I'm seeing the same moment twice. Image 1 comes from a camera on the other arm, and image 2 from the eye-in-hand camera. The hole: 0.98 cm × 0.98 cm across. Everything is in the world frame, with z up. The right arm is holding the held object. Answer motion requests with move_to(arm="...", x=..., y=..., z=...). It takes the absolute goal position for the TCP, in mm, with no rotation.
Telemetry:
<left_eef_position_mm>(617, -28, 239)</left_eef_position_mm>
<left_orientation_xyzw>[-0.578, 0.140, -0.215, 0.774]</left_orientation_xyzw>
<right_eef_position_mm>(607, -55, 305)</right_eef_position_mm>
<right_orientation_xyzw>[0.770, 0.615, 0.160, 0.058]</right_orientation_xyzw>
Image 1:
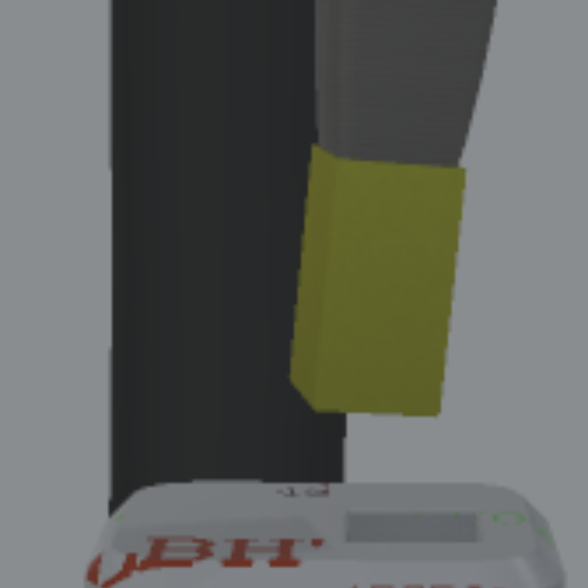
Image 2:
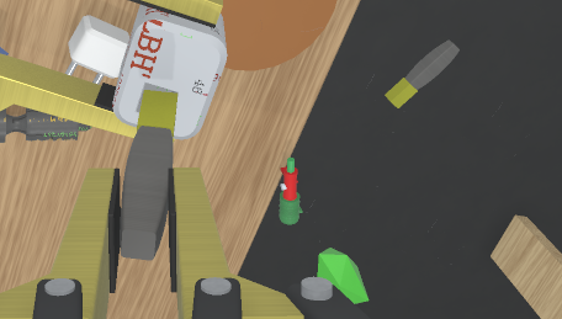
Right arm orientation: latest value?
[0.770, 0.615, 0.160, 0.058]
